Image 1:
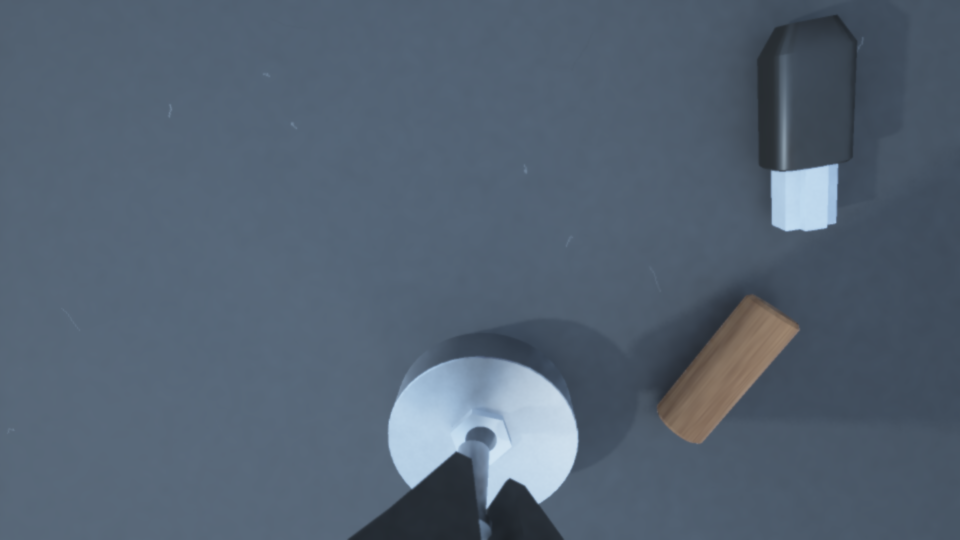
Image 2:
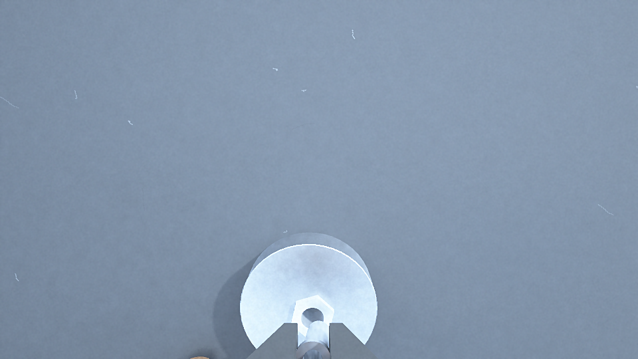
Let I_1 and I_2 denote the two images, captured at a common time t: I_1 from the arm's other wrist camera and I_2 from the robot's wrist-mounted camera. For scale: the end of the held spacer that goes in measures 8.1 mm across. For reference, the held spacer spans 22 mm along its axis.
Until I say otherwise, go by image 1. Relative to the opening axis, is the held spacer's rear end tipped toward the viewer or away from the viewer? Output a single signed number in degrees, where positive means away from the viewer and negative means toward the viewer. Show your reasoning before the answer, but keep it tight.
If it were straight, the held spacer would be seen about 38° from end-on
It's seen about 50° from end-on
Its rear end leans 50 - 38 = 12° away from the viewer, so its tip points toward the viewer
So: 12
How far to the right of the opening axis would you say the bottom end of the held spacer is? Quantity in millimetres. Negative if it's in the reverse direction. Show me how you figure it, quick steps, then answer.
Tip at [473, 451], opening at [481, 439]
Gap along the axis ≈ 7.5 mm
Pushed straight in, it lands at [475, 433]
Its miss has a component of 6.4 px to the left
Scale that way ≈ 3.73 px/mm
Offset = 6.4 / 3.73 = 1.7 mm
So: -1.7
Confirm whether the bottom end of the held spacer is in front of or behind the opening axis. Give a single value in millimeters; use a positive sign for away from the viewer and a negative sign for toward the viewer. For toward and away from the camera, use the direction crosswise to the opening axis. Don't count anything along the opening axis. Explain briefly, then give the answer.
Image 1: tip at [473, 451], opening at [481, 439]
Image 2: tip at [318, 332], opening at [312, 318]
Let g be the gap along the axis, d the offset away from image 1's camera, and s the offset to the right in image 1
s ≈ -1.7 mm
In image 1 it looks 2.9 mm out along the axis: 0.6 g + 0.8 d + 0.01 s = 2.9
In image 2 it looks 4.5 mm out along the axis: 0.5 g - 0.76 d + 0.41 s = 4.5
Solving: g = 7.4 mm, d = -1.9 mm
So: -1.9
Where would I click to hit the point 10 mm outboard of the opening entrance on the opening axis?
[479, 465]
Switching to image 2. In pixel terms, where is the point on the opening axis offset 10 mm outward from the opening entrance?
[311, 333]
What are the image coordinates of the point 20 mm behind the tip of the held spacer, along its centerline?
[313, 357]
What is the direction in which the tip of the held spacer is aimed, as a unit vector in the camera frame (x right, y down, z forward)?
[0.08, 0.03, 1.00]
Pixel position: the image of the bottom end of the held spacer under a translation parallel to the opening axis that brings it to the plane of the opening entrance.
[318, 320]
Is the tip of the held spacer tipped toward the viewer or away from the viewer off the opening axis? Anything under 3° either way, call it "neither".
Away
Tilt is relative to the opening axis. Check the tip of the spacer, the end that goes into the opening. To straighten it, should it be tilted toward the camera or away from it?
Toward the camera
